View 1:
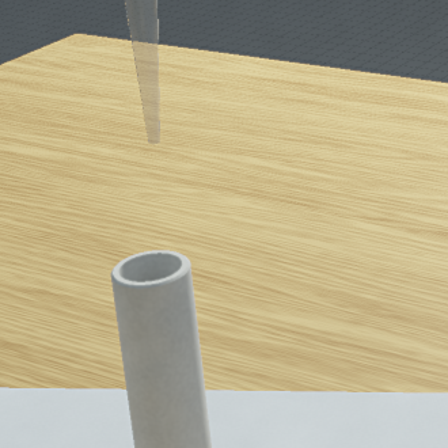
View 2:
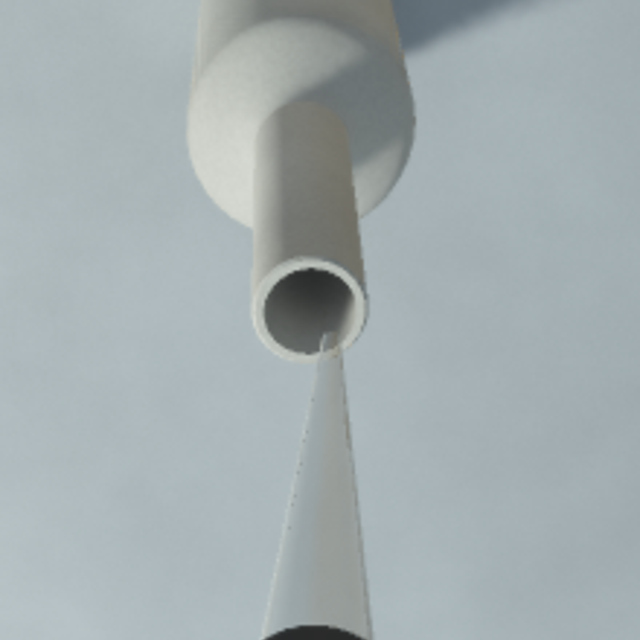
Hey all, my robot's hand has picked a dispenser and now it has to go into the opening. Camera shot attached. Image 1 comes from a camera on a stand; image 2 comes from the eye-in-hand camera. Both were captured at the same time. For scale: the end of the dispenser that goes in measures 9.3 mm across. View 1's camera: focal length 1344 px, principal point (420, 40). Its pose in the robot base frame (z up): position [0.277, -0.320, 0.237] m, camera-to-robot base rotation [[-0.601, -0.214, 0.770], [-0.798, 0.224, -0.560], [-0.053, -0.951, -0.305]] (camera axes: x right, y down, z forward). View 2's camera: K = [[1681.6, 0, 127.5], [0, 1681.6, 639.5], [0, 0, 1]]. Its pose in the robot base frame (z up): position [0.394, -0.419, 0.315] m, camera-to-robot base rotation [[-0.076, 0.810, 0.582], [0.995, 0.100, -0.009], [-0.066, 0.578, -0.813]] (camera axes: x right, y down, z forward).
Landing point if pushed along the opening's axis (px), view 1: (171, 285)
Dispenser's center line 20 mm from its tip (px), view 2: (326, 441)
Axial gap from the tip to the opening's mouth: 25.8 mm
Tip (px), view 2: (331, 339)
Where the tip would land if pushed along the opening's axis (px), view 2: (323, 241)
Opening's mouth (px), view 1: (150, 267)

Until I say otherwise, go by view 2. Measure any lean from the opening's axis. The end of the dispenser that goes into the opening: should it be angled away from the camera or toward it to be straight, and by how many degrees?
Away from the camera, 2°

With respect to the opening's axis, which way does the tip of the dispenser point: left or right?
Right
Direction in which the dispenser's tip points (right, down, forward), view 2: [0.12, -0.61, 0.79]
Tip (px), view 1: (154, 142)
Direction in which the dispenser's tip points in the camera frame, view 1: [0.04, 0.97, 0.25]
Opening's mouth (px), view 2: (310, 311)

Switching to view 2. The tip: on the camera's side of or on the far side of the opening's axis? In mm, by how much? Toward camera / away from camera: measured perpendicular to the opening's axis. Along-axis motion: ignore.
8.5 mm to the camera's side

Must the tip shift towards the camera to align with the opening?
No
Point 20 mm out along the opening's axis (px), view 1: (136, 159)
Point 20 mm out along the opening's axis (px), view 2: (314, 390)
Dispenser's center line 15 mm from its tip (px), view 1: (146, 52)
